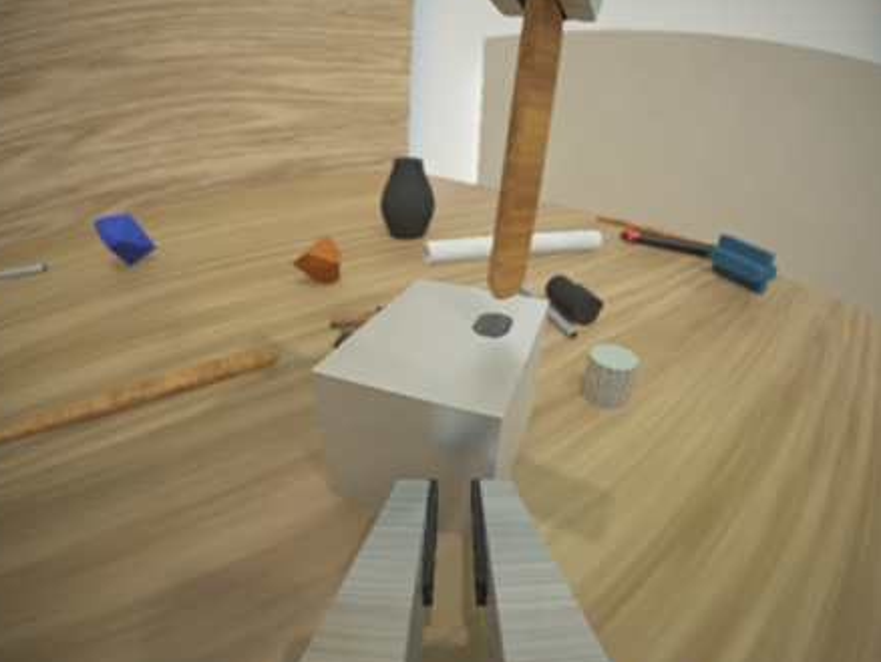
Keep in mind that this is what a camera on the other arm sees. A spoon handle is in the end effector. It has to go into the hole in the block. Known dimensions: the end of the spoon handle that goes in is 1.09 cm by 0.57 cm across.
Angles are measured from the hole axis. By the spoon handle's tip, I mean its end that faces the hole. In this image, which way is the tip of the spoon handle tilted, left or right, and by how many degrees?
Left, 4 degrees
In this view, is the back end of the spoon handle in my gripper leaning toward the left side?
No
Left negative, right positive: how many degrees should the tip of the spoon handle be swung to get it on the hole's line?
4°
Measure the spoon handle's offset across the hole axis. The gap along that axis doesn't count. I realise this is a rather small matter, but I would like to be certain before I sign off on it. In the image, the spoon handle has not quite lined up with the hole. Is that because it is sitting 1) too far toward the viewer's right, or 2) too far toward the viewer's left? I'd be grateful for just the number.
1
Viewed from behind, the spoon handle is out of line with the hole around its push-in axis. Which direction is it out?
Clockwise
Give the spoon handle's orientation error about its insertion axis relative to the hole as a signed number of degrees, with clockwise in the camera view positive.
30°
